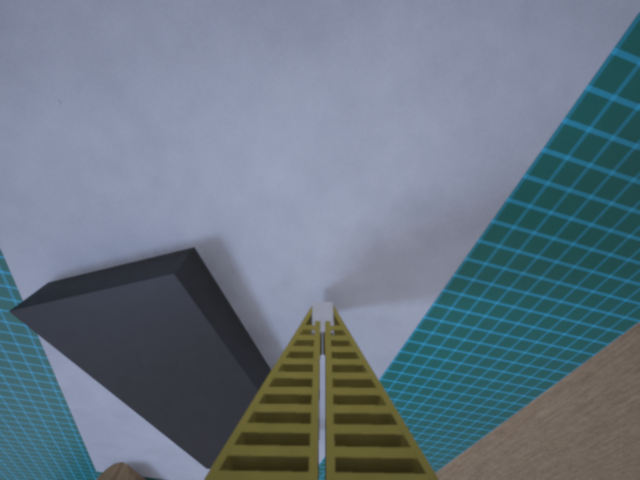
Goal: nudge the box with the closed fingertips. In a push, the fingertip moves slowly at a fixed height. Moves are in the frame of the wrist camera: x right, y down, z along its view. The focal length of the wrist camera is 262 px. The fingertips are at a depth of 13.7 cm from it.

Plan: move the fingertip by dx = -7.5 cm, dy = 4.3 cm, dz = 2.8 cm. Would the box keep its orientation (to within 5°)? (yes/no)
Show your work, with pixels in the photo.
The push goes from (322, 312) to (203, 369).
In the photo, it goes mostly left.
The center of mass is at (202, 387). Projected to the push's height, it's at (204, 383).
The push's line passes above the center of mass.
Pushing left, above the center of mass, turns it counterclockwise.
Answer: no
